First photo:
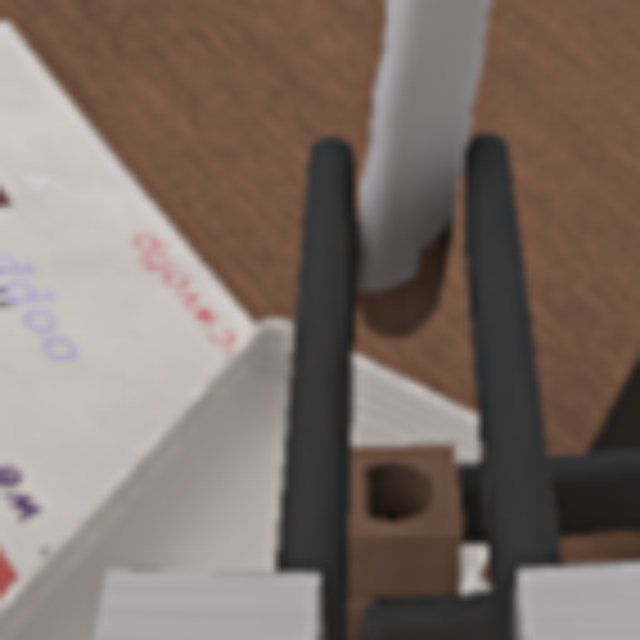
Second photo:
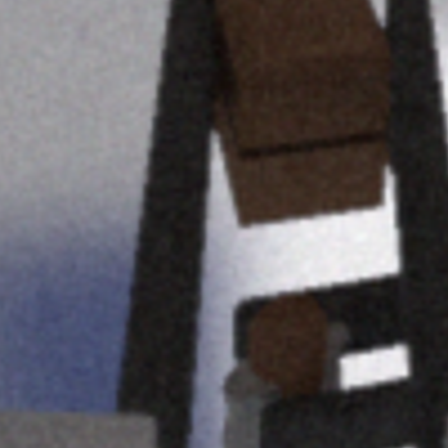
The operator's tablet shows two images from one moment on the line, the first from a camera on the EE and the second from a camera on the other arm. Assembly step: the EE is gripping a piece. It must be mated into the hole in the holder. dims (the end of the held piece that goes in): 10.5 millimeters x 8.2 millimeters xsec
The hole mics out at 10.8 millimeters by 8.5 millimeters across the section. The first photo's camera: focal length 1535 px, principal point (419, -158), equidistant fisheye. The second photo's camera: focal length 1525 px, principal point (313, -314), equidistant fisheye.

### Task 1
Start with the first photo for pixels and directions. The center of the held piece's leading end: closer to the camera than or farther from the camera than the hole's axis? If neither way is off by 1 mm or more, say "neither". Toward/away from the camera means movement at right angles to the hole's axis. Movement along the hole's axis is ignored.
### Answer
neither
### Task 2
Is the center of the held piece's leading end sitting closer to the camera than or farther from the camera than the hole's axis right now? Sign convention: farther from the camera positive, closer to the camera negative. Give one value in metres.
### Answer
0.0000
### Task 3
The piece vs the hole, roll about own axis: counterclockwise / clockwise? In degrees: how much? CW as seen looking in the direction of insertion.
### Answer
Clockwise, 29.0 degrees
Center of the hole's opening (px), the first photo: (391, 489)
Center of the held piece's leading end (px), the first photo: (390, 321)
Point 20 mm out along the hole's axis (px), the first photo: (391, 370)
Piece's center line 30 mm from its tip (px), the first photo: (427, 94)
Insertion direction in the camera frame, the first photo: [-0.01, 0.94, 0.35]
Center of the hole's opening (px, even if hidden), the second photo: (296, 165)
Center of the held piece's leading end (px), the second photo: (289, 304)
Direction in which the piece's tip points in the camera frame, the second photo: [0.05, -0.93, -0.37]
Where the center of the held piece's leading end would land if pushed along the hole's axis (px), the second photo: (296, 165)
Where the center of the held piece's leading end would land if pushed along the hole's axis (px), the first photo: (390, 489)
